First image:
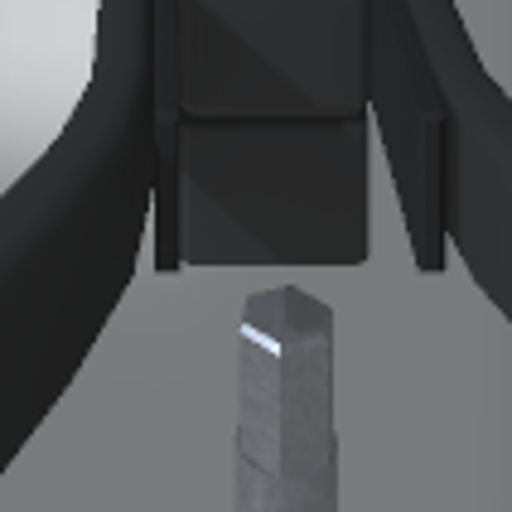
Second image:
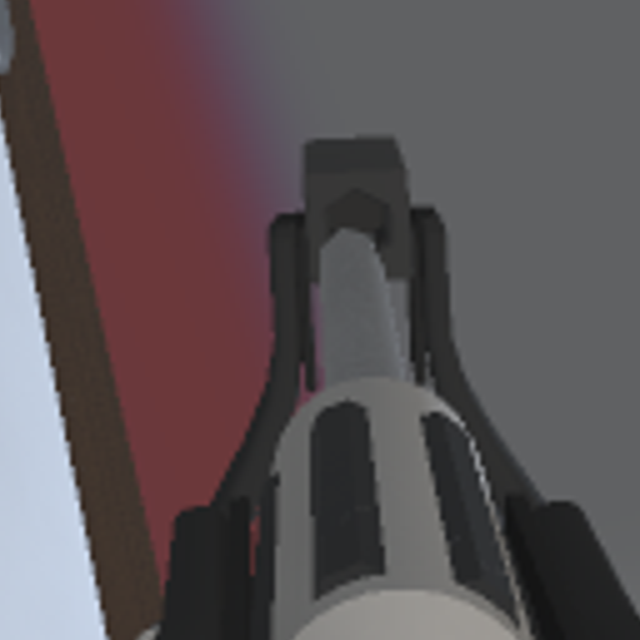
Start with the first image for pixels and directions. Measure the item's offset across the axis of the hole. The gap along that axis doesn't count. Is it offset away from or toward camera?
Toward
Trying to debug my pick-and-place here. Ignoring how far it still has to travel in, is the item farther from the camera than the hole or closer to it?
Closer
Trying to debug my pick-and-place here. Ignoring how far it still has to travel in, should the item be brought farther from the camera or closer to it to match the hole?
Farther
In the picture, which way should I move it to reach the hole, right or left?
left
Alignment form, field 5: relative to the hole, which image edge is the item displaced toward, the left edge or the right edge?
Right edge
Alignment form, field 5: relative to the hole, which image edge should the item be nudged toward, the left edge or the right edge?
Left edge
